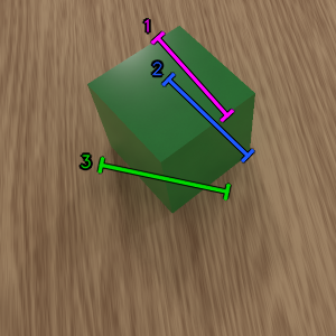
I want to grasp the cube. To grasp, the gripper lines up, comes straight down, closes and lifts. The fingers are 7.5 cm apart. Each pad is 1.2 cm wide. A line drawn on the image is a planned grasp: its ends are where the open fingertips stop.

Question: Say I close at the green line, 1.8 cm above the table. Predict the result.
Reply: It slips out as the fingers close.
